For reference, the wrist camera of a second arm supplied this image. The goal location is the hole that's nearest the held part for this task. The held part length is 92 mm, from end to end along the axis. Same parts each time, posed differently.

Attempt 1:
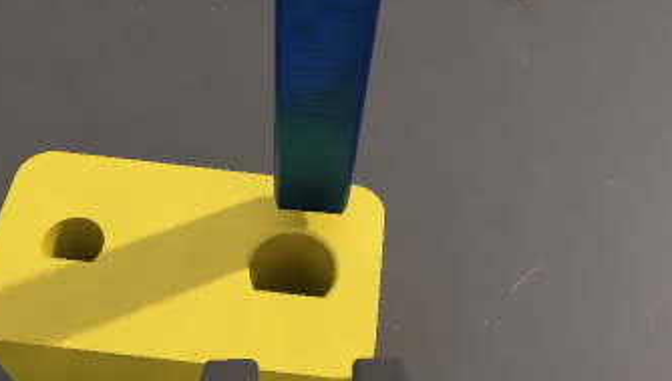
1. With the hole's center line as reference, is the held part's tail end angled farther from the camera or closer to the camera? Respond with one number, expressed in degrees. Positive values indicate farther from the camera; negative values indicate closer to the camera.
0

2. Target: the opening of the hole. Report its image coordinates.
(292, 267)

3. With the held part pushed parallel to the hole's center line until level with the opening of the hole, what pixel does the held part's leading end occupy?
(310, 211)

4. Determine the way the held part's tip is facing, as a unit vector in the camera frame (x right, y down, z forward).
[-0.08, 0.54, 0.84]

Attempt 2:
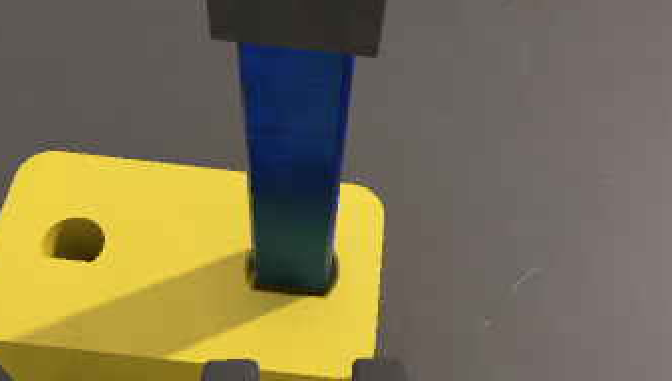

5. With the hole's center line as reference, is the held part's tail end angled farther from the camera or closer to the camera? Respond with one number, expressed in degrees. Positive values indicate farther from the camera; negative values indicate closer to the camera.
0

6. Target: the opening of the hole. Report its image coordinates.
(292, 267)

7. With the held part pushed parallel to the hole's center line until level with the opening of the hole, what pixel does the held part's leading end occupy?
(292, 267)

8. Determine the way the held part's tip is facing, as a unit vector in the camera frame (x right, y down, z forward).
[-0.06, 0.54, 0.84]
